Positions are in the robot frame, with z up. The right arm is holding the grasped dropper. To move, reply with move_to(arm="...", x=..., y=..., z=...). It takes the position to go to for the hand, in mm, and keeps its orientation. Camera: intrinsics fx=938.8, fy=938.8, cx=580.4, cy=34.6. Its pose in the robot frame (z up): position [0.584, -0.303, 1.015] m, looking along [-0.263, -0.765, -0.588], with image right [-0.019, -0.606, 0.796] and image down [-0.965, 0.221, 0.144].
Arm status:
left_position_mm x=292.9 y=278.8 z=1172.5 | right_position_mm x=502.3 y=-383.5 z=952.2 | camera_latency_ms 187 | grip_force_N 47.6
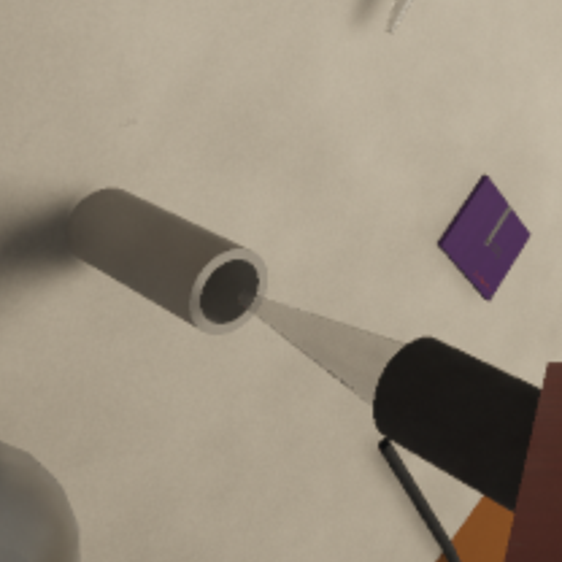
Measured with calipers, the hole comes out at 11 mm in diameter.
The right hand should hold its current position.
move_to(arm="right", x=502.3, y=-383.5, z=952.2)

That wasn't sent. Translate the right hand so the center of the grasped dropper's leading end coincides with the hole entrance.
move_to(arm="right", x=502.2, y=-383.4, z=948.6)
